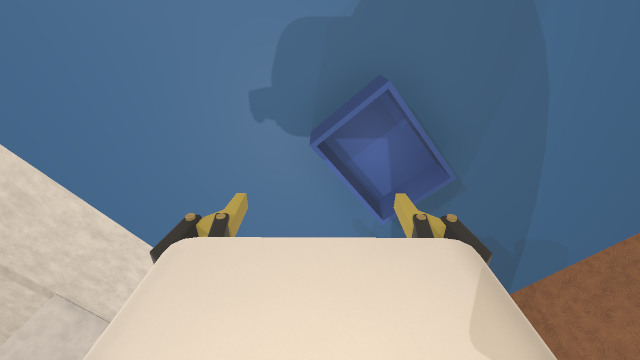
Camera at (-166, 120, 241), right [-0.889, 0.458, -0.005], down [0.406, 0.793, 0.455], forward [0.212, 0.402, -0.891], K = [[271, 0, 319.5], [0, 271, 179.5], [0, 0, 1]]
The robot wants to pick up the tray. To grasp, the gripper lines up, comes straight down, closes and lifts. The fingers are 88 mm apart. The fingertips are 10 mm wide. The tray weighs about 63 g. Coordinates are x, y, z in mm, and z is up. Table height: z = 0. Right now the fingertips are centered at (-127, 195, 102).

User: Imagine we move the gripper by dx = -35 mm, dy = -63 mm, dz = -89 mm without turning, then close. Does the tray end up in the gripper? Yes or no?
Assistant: No

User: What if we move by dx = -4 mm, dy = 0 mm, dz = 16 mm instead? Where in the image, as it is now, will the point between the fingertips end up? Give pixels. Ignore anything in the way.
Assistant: (327, 212)

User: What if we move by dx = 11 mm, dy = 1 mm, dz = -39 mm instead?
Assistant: (308, 179)

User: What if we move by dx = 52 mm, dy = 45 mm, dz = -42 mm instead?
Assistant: (290, 239)

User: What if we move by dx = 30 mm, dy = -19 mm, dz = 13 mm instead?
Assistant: (255, 207)

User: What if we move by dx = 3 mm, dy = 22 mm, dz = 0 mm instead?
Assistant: (332, 229)

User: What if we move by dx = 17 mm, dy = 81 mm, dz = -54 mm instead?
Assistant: (344, 245)

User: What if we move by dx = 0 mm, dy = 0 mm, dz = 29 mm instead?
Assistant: (320, 230)
